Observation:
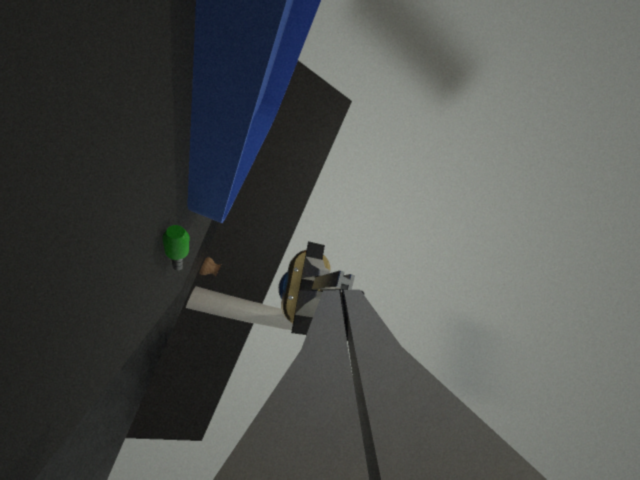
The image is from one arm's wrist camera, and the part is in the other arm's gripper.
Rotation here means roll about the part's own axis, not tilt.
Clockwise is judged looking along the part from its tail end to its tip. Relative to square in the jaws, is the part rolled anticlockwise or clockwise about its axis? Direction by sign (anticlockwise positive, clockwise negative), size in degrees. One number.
7
